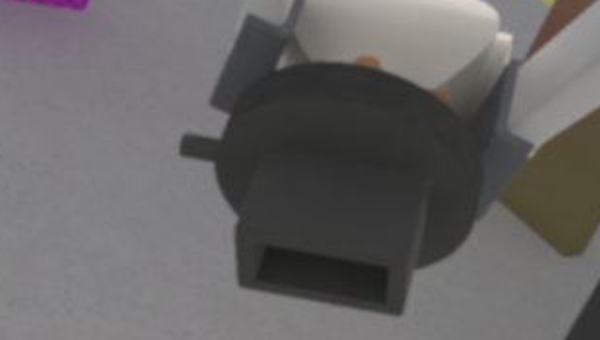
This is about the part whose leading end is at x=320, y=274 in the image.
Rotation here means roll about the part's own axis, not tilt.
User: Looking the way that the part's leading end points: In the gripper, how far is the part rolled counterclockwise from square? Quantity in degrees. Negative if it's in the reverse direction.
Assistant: -19.0
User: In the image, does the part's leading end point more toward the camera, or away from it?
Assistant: toward
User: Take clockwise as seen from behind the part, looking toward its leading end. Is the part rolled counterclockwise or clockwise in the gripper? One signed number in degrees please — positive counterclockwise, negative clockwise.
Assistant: -19.0
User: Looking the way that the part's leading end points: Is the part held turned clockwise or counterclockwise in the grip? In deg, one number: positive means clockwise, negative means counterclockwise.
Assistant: 19.0
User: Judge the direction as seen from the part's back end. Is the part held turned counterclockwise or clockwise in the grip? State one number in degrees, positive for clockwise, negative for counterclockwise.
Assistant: 19.0
